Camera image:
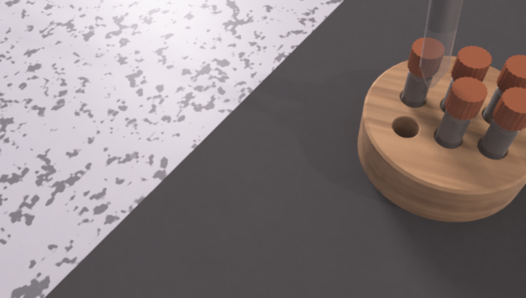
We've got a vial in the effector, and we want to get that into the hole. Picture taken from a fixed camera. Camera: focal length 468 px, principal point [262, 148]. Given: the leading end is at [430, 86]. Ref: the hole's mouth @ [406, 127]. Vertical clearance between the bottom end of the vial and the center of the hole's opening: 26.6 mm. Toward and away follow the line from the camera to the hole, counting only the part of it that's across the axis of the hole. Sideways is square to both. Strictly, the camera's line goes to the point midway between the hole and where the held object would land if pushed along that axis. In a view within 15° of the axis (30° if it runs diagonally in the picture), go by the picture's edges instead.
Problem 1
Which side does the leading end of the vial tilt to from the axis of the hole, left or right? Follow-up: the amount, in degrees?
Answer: 6° right
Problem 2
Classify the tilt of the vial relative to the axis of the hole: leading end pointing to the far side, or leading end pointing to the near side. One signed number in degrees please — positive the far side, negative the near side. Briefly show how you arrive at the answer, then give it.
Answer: If it were straight, the vial would be seen about 45° from end-on
It's seen about 54° from end-on
Its back end leans 54 - 45 = 9° to the far side, so its leading end points to the near side
=> -9
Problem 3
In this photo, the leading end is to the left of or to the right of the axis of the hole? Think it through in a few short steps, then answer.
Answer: Leading end at [430, 86], hole at [406, 127]
Gap along the axis ≈ 26.6 mm
Pushed straight in, it lands at [416, 127]
Its miss has a component of 9.9 px right
Scale that way ≈ 2.36 px/mm
Offset = 9.9 / 2.36 = 4.2 mm
=> Right
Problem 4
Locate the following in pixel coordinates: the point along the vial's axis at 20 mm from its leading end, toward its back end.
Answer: [438, 42]
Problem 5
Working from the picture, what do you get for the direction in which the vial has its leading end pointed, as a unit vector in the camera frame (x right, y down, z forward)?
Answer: [0.10, 0.71, 0.69]
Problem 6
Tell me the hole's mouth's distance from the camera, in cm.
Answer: 21.6 cm
